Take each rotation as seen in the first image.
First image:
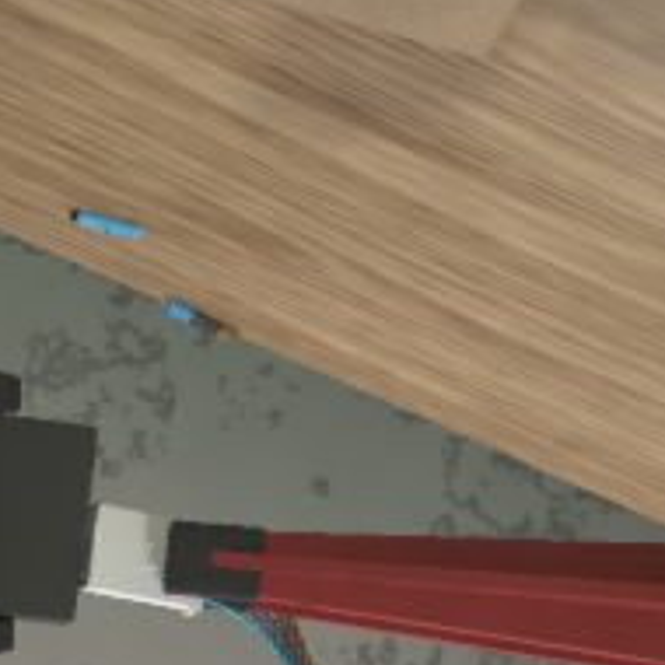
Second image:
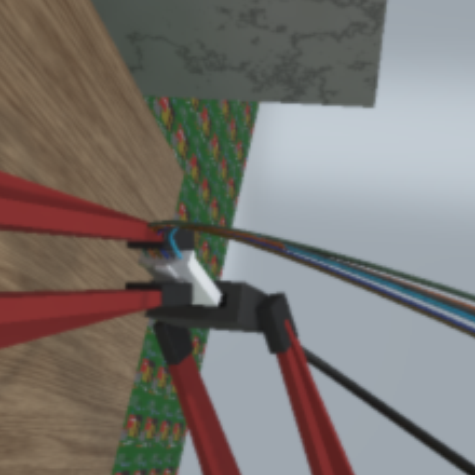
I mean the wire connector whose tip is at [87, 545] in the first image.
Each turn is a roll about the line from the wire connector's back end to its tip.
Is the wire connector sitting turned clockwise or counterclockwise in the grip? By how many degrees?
0 degrees
